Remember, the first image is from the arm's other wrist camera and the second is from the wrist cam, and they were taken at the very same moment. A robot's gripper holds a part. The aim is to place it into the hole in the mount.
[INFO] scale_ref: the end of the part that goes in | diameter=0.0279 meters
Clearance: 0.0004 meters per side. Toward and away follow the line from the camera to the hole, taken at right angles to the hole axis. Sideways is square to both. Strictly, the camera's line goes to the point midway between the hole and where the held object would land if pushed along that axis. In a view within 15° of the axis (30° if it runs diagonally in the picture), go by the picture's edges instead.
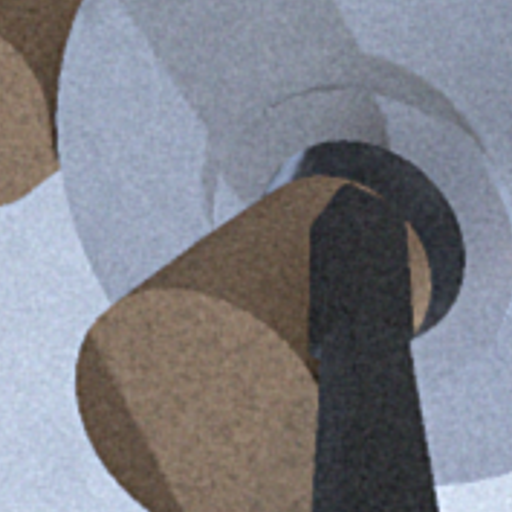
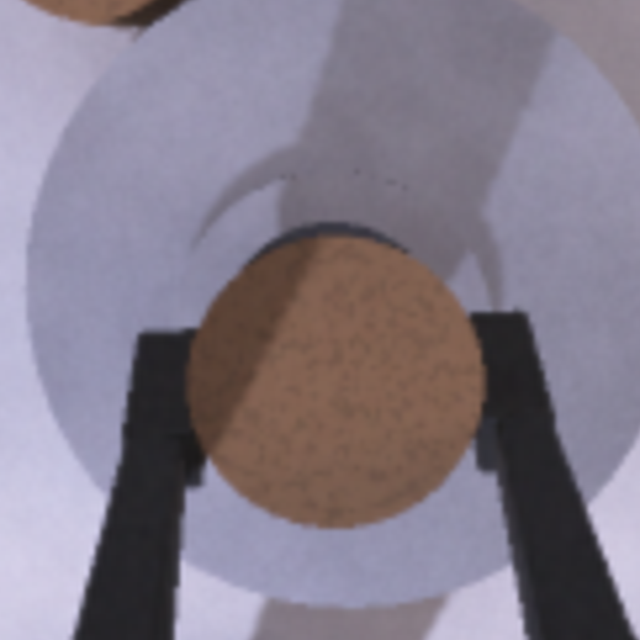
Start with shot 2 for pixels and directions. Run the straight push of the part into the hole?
Yes. It's lined up and straight, so push it straight in.
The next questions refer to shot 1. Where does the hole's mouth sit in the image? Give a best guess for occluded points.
(358, 245)
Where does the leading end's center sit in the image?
(335, 270)
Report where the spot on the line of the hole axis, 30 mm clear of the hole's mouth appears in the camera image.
(260, 356)
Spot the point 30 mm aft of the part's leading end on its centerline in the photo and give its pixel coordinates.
(228, 390)
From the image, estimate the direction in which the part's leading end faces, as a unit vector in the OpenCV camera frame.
[0.38, -0.38, 0.84]
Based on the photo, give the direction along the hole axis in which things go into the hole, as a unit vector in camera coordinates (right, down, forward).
[0.38, -0.38, 0.84]
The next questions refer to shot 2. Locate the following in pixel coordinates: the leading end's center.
(333, 338)
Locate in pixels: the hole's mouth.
(332, 332)
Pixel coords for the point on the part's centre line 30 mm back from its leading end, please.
(335, 375)
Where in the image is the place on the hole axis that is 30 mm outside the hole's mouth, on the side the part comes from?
(333, 366)
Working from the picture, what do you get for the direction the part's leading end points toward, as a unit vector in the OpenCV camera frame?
[0.02, -0.01, 1.00]
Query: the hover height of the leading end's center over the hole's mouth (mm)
8 mm
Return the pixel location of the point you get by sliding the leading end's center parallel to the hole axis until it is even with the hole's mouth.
(332, 330)
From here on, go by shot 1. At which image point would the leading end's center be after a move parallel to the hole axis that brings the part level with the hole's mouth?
(357, 244)
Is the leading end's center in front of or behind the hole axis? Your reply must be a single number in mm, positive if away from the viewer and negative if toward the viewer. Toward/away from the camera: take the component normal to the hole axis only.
0
